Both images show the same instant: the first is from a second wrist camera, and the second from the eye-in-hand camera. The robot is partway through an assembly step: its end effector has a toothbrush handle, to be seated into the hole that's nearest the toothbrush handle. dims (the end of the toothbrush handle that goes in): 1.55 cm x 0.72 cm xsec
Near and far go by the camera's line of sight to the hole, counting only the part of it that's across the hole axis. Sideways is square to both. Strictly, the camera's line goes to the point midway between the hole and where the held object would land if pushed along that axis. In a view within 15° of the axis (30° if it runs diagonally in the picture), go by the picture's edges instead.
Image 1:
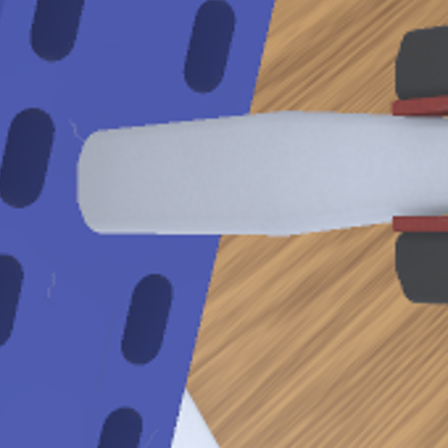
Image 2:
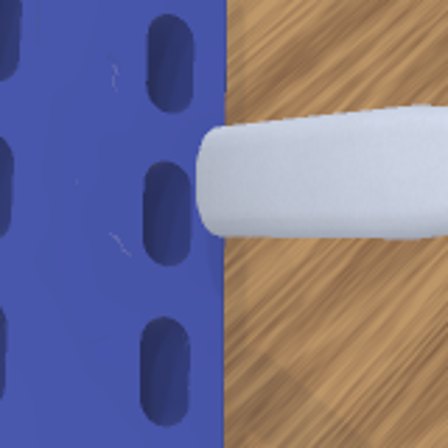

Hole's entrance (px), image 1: (26, 158)
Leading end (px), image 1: (90, 182)
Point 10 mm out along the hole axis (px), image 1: (53, 169)
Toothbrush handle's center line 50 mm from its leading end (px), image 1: (287, 173)
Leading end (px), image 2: (209, 182)
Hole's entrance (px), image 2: (167, 213)
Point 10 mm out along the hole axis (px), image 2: (198, 198)
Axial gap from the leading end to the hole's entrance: 18 mm
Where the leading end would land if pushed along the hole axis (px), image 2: (152, 209)
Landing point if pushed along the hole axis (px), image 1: (39, 161)
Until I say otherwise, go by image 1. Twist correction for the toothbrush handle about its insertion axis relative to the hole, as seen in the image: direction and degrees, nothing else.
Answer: clockwise 7°
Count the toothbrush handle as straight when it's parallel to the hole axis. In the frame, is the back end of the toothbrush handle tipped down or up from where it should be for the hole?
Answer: up
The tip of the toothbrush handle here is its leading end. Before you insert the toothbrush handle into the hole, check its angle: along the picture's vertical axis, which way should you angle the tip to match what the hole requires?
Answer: Up
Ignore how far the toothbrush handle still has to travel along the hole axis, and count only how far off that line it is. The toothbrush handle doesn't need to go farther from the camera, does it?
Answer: No, it doesn't.
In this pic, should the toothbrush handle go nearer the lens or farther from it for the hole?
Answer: Nearer
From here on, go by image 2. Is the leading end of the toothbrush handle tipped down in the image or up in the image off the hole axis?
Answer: Up
